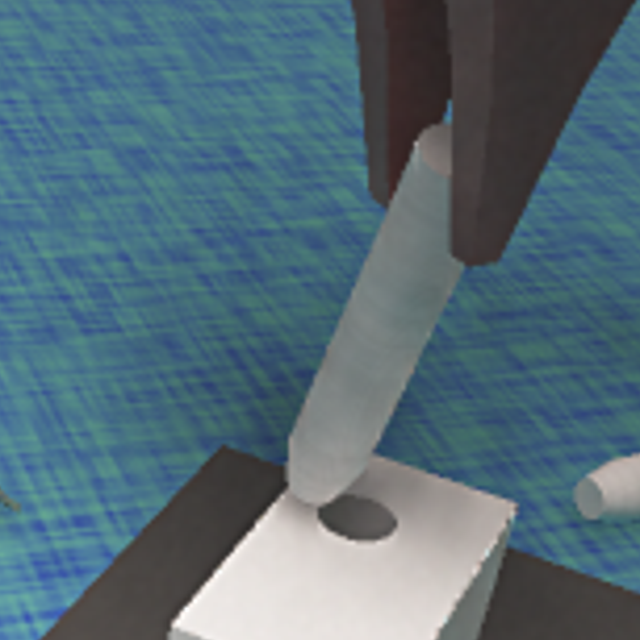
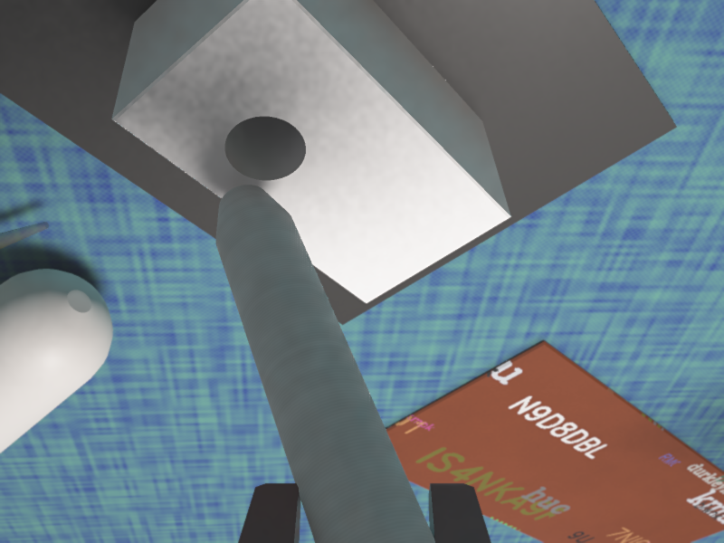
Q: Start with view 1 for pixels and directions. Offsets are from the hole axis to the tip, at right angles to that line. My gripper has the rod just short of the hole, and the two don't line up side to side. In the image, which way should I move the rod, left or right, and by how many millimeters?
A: Right, 7.9 mm
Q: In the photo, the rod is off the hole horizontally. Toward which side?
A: The left side
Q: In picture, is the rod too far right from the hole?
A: No
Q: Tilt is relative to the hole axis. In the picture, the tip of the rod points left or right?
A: left
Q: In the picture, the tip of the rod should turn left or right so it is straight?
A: right
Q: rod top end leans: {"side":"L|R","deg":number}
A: {"side":"R","deg":10}
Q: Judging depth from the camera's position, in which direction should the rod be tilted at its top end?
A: Away from the camera's position
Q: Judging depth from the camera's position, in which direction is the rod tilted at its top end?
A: Toward the camera's position
